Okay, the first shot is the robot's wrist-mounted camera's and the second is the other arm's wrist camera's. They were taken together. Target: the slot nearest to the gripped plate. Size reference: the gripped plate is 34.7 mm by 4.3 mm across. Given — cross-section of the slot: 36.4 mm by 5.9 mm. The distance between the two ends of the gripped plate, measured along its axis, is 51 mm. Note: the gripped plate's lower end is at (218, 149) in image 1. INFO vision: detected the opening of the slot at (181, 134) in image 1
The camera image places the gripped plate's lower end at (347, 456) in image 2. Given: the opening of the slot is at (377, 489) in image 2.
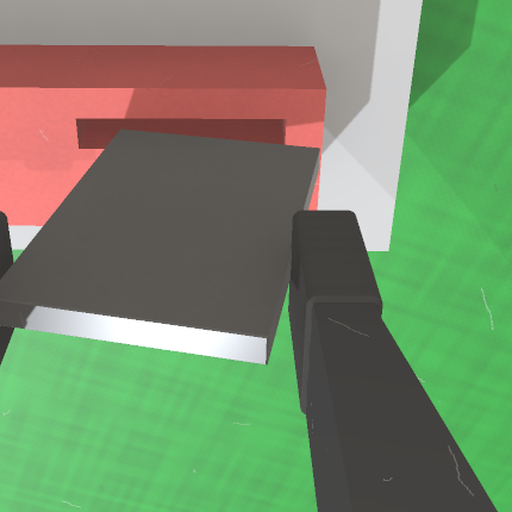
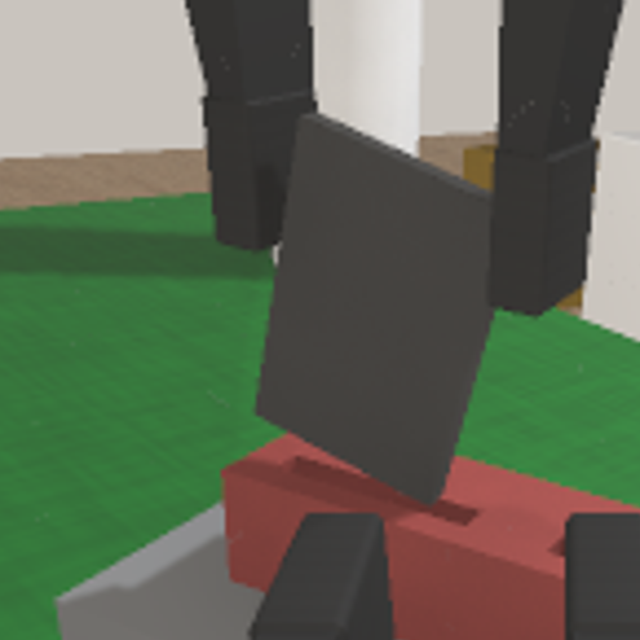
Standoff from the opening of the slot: 3.9 mm
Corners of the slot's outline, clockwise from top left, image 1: (75, 118), (286, 119), (284, 149), (78, 149)
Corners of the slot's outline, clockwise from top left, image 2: (274, 467), (296, 455), (482, 511), (465, 526)
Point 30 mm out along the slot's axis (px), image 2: (378, 314)
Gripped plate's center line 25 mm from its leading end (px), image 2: (376, 322)

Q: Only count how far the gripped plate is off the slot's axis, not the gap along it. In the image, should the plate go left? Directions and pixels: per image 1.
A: Yes

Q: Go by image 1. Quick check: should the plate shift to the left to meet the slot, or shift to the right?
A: It should shift to the left.
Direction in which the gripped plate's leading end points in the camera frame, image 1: [0.22, -0.51, 0.83]
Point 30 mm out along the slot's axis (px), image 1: (172, 223)
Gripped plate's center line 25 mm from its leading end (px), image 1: (179, 222)
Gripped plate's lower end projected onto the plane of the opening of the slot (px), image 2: (347, 476)

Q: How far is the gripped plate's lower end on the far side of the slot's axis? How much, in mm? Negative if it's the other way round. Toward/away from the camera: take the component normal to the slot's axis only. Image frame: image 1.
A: 0.6

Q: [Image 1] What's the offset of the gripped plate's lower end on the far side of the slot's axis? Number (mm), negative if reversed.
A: 0.6

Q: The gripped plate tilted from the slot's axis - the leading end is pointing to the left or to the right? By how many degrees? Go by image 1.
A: 12.6 degrees right

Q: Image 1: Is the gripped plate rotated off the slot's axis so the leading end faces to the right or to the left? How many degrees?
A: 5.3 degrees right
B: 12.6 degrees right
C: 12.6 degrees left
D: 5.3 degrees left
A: B
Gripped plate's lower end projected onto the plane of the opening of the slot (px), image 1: (218, 139)

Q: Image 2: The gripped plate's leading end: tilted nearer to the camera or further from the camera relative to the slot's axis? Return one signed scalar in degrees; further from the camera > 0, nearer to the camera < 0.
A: 7.0

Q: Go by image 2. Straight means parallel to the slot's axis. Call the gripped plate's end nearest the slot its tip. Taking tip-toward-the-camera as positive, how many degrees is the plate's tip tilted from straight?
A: -7.0 degrees
